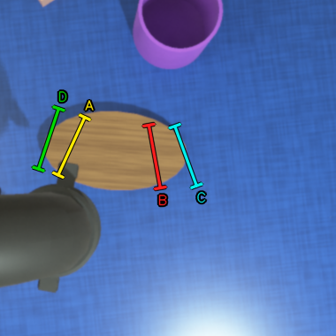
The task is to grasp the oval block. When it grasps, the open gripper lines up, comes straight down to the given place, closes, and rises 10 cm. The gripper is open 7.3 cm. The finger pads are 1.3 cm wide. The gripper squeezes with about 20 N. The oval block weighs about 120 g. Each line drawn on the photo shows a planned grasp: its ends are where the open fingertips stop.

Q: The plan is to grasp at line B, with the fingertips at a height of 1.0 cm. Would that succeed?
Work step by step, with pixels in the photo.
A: Open fingertips: (148, 125) and (160, 187)
Way in: a finger hits the oval block at (143, 120).
Answer: No
